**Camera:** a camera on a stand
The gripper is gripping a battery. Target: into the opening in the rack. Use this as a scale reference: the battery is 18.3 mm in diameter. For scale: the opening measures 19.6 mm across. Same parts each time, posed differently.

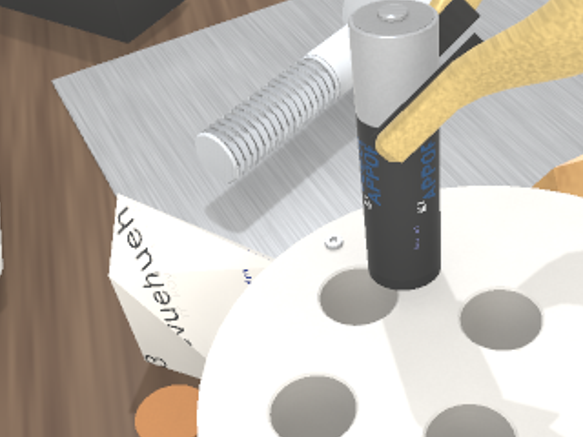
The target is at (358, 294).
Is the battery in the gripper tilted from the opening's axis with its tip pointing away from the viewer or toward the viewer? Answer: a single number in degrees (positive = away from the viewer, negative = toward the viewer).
-6

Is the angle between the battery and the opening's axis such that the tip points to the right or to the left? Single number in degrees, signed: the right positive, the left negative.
-1

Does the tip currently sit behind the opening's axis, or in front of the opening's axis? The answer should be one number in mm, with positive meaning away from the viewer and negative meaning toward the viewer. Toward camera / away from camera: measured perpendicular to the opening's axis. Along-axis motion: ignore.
5.9

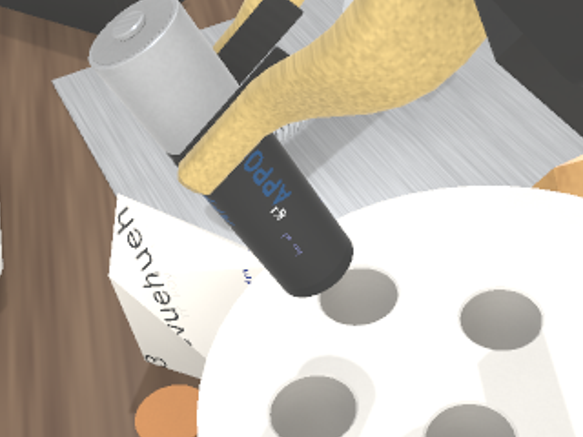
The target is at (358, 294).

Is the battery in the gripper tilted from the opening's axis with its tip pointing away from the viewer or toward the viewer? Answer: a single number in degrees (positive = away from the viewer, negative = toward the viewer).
0

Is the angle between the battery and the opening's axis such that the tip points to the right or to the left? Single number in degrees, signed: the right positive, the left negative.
22

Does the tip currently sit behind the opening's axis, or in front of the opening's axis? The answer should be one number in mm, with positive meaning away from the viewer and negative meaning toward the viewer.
-11.1
